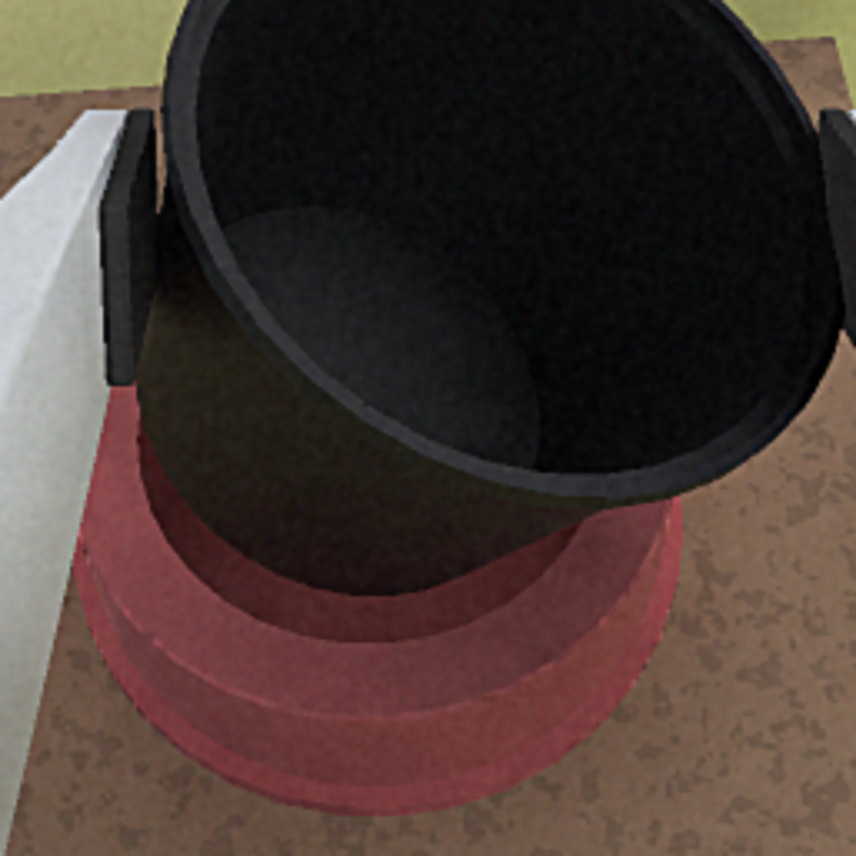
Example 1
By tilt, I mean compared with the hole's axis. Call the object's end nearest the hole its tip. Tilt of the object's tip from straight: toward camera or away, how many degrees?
Away, 4°

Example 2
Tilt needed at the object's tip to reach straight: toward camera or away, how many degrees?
Toward, 4°

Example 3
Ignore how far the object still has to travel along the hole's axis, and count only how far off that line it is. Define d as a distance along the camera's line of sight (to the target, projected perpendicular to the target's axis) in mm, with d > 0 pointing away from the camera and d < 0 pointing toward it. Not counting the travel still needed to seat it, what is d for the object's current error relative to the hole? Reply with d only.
-1

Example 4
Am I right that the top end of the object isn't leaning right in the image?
No

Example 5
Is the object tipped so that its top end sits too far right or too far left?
right

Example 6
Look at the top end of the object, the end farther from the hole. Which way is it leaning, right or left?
Right

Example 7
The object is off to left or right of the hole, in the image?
Left
